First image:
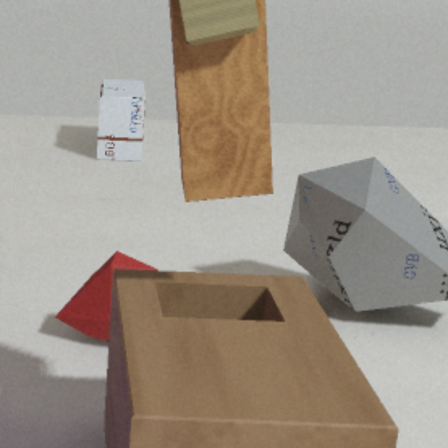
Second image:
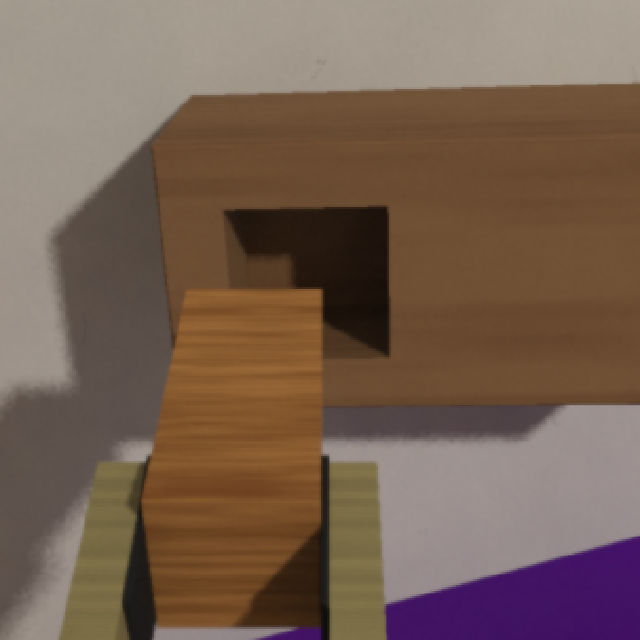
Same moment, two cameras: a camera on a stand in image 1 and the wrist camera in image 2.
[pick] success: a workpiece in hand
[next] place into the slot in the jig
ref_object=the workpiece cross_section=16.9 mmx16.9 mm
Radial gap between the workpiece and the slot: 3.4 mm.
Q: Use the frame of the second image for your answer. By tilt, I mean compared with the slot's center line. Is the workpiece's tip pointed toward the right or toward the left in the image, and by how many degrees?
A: Toward the left, 4°

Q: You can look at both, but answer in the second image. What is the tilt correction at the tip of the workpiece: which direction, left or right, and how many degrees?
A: Right, 4°

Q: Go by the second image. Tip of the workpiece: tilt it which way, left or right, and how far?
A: 4° to the right

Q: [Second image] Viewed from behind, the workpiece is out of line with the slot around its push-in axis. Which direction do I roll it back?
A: Counterclockwise

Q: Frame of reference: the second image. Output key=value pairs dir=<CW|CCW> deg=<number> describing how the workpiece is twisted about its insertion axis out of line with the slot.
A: dir=CW deg=2

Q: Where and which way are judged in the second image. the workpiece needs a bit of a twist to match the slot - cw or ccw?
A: ccw

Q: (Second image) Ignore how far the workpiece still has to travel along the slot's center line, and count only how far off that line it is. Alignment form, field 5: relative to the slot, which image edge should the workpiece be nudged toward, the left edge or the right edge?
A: Right edge

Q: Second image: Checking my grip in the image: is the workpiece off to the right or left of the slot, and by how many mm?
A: Left, 5.3 mm

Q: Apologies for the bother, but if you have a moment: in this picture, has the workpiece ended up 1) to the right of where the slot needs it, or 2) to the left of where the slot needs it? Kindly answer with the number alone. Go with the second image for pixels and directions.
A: 2

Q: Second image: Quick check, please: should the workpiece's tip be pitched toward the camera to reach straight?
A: No

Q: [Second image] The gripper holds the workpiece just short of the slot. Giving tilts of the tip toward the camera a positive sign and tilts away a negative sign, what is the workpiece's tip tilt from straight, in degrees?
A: +8°

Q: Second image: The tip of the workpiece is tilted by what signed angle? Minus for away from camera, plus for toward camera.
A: +8°
